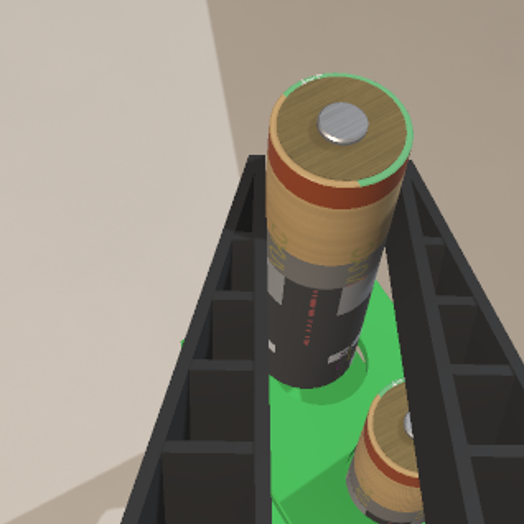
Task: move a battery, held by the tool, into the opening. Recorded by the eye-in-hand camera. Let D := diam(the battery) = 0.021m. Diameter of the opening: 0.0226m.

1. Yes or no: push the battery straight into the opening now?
No. Move the battery 3.8 mm right and 7.7 mm away from the camera. Then push it straight in.

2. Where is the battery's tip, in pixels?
(305, 343)

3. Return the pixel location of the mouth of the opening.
(319, 359)

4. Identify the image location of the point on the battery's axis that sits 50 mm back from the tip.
(328, 205)

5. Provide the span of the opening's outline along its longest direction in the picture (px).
98 px

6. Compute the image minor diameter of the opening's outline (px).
87 px

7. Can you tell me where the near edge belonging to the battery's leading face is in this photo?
(296, 388)

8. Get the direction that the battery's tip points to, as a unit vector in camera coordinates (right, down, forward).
[-0.07, 0.47, 0.88]

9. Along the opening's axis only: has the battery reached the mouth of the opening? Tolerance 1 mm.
no

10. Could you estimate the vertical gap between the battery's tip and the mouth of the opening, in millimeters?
22.2 mm

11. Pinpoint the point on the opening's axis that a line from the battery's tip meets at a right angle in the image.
(329, 314)

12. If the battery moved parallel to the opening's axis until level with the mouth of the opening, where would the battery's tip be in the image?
(297, 386)
